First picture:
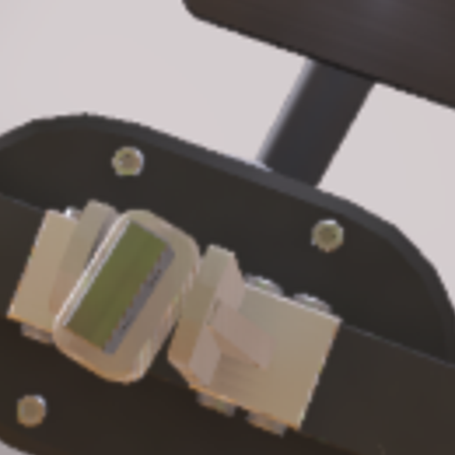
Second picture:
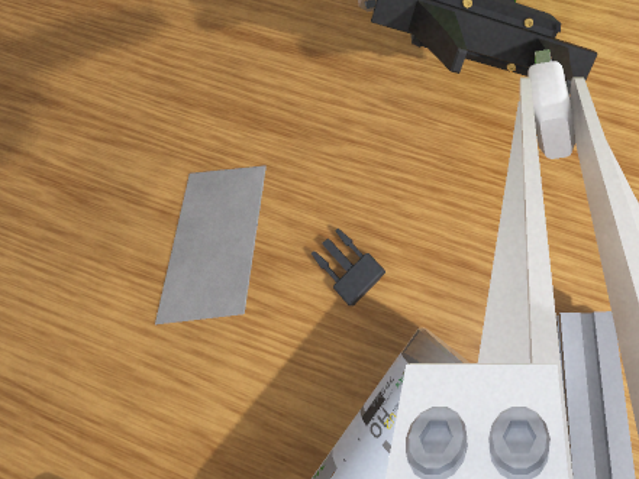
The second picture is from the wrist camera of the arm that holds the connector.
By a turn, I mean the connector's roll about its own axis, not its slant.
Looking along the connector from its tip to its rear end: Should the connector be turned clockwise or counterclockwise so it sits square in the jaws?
counterclockwise

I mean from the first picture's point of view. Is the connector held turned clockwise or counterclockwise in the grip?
clockwise
